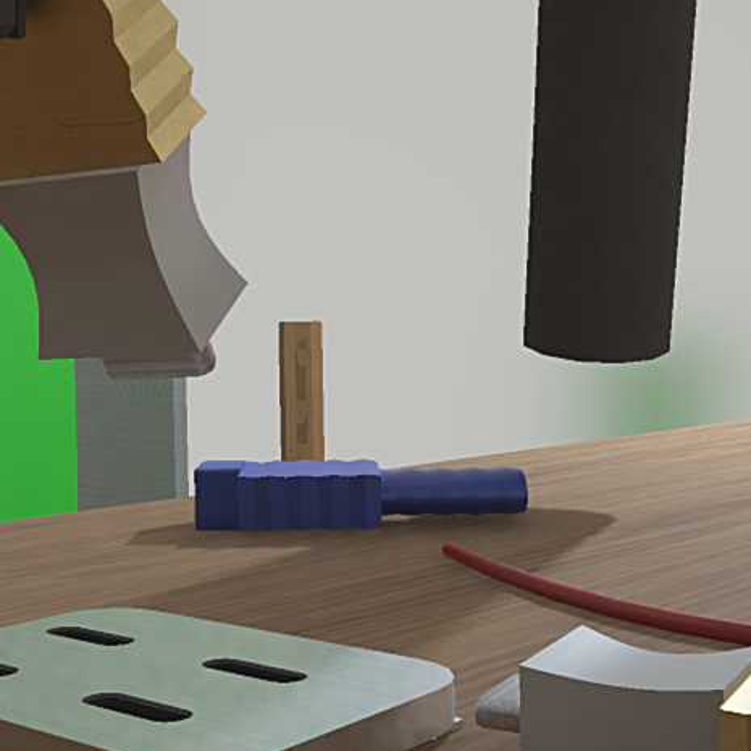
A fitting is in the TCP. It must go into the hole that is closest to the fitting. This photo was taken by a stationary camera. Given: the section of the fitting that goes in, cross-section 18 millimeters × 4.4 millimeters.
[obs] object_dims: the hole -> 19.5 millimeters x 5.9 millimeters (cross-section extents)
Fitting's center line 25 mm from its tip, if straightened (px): [158, 197]
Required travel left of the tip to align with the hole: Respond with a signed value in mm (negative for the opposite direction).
+4.9
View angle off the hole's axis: 74.0°
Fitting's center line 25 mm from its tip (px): [105, 218]
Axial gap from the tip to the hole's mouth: 49.7 mm
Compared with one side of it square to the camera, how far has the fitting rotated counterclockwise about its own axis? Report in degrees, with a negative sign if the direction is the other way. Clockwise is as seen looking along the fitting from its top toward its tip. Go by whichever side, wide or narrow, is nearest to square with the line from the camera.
-34.5
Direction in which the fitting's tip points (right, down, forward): [0.26, 0.83, 0.49]
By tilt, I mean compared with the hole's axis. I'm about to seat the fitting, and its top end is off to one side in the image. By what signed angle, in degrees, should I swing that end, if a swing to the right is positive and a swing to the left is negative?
17.0°
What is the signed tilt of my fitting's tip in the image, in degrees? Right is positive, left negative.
17.0°
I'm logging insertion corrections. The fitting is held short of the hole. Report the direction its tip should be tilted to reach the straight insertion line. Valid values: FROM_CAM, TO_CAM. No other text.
TO_CAM
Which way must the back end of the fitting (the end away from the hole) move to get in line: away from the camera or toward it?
Away from the camera
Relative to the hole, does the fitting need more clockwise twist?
Yes.
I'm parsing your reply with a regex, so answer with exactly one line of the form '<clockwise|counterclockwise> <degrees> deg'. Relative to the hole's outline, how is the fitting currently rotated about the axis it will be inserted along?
counterclockwise 16.9 deg
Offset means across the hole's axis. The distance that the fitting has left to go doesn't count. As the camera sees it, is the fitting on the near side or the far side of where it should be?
the near side
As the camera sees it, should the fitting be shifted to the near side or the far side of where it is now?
the far side
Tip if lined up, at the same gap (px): [128, 370]
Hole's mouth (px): [136, 706]
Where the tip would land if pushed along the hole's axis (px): [169, 710]
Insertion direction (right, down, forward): [0.02, 1.00, 0.03]
